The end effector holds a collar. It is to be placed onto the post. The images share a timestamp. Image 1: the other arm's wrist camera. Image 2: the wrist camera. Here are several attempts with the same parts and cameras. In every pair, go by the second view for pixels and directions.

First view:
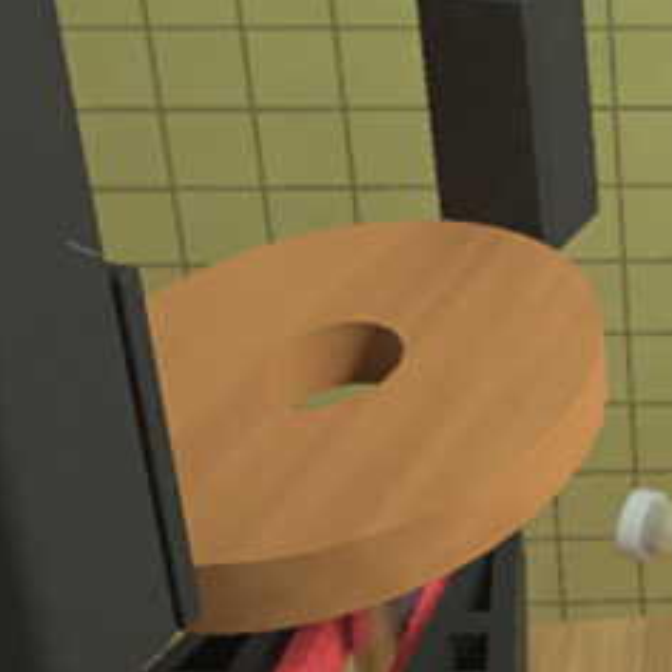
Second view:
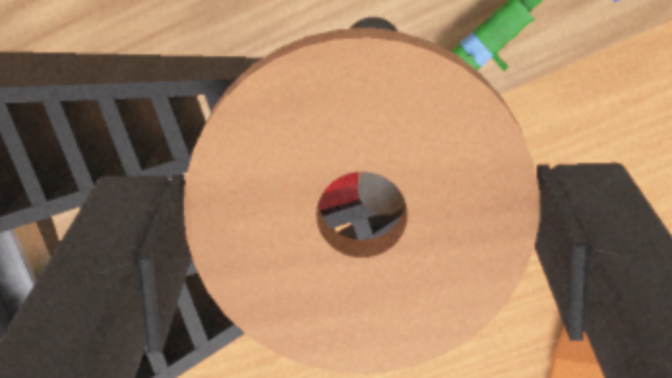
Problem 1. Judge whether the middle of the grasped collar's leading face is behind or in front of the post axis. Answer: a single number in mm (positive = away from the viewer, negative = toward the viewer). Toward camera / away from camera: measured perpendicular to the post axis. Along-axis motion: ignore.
0
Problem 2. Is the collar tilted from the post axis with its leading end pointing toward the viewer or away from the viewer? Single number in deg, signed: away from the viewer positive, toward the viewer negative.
0.0
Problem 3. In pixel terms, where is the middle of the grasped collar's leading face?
(361, 198)
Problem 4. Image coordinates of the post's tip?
(385, 188)

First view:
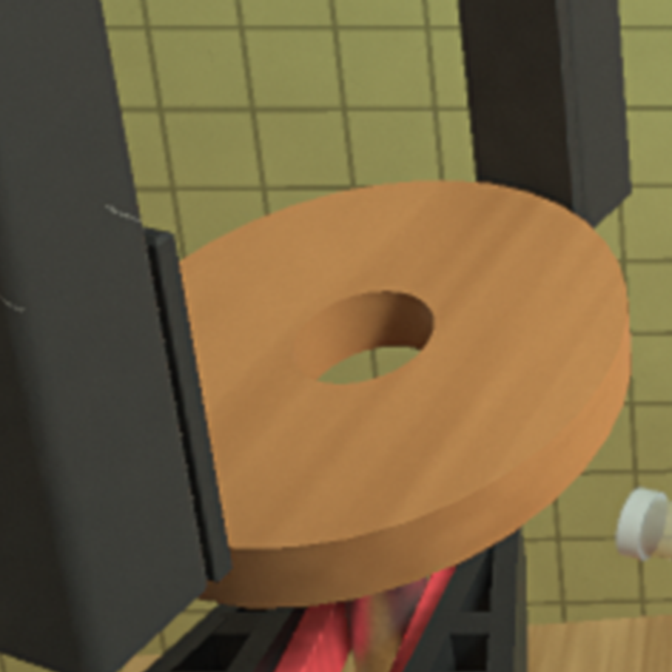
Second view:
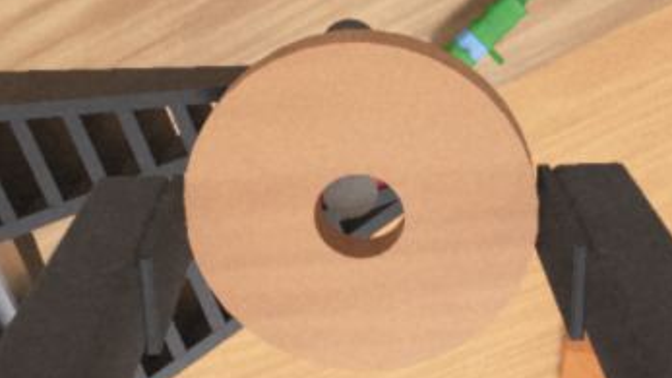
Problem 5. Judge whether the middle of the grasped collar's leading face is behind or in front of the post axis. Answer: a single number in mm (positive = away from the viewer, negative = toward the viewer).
0
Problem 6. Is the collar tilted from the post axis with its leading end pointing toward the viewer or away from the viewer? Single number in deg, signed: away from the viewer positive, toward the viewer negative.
-3.3
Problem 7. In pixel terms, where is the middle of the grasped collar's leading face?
(363, 197)
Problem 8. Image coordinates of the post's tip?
(350, 192)
